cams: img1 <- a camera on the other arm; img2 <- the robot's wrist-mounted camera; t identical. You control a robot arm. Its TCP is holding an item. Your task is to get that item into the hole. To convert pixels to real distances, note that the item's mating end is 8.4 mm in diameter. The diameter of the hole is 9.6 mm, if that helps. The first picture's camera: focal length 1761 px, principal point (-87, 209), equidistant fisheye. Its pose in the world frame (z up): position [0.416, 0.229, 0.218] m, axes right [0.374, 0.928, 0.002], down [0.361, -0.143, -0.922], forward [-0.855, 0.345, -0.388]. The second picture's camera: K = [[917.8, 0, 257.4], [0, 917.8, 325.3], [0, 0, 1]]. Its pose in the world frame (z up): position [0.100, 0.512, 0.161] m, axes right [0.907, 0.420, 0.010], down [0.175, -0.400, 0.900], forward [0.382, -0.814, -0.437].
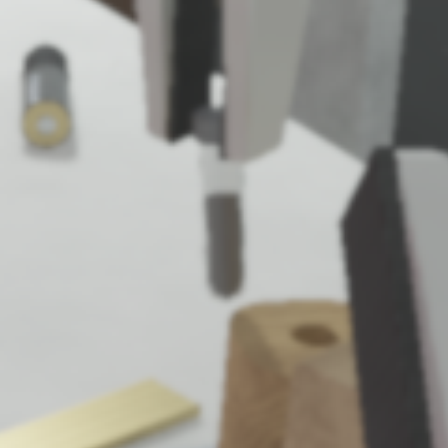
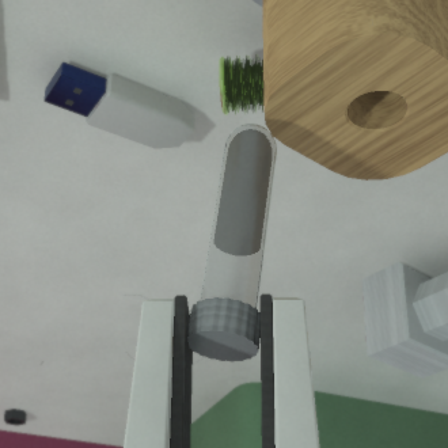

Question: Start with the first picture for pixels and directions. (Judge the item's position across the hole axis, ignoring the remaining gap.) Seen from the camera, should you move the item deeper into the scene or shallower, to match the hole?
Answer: Shallower
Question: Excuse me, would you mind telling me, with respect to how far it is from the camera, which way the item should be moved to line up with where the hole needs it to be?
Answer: Nearer the camera
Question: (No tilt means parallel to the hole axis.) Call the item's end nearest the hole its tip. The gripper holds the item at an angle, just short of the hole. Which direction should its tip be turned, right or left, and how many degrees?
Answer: Left, 6 degrees
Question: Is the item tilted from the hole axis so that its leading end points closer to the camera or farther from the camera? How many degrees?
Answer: 3° closer
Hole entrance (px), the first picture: (315, 335)
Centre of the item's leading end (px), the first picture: (226, 300)
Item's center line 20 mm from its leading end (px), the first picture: (223, 204)
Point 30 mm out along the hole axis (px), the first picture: (330, 191)
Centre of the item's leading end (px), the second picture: (253, 129)
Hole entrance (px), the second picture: (377, 112)
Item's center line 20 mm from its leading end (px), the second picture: (238, 235)
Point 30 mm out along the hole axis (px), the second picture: (391, 276)
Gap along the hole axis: 0.002 m
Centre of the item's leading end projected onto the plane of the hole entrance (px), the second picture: (253, 121)
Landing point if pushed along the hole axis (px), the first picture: (226, 308)
